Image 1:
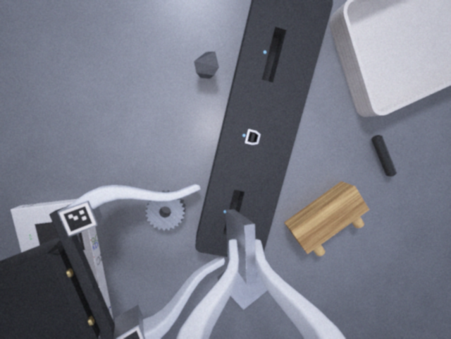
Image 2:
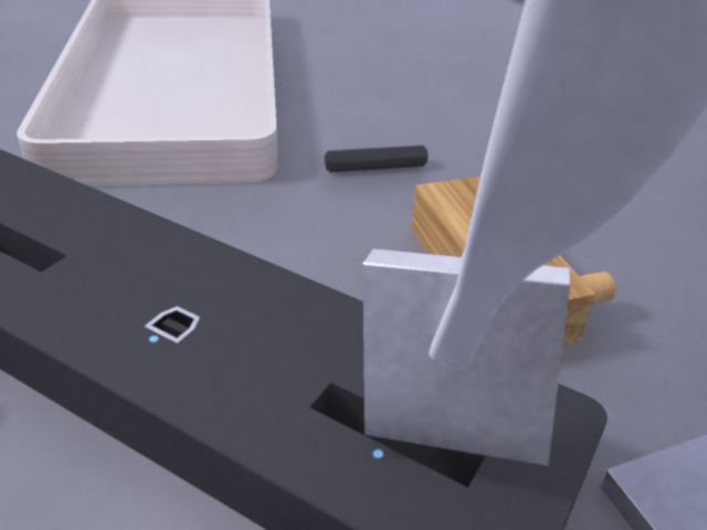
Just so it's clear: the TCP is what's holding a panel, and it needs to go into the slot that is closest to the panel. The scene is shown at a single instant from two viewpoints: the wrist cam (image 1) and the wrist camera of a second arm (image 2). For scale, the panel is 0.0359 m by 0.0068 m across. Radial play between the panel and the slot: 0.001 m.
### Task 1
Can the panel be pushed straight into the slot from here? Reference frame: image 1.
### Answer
Not yet. Tilt the panel's tail end 13° left and 3° away from the camera, pivoting on its leading end. Roll it 15° clockwise, as seen from its tail end. Shift the panel 6.8 mm right and 11.6 mm towards the camera. Then guide it straight in.
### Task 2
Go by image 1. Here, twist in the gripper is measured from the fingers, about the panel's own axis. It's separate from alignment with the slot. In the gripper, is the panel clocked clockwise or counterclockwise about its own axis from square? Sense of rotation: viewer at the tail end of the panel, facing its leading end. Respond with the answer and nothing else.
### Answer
Counterclockwise
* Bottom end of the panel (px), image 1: [230, 232]
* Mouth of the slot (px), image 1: [233, 213]
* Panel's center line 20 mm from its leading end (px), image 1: [239, 242]
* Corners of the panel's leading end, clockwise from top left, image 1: [225, 210], [233, 209], [235, 254], [227, 256]
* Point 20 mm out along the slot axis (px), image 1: [237, 224]
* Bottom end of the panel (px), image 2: [456, 439]
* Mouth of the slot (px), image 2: [394, 431]
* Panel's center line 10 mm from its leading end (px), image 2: [458, 398]
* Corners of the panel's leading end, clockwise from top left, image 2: [373, 415], [549, 444], [547, 466], [365, 435]
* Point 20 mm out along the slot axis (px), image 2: [402, 365]
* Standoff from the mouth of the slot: 6.6 mm
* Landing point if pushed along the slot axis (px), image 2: [451, 460]
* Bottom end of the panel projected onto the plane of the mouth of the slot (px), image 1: [229, 228]
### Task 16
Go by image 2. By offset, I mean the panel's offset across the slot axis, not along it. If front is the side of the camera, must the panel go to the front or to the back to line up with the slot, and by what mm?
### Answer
To the back, 4.6 mm.
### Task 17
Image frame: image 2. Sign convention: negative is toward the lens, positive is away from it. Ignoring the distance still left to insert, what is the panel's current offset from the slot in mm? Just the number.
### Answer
-4.6
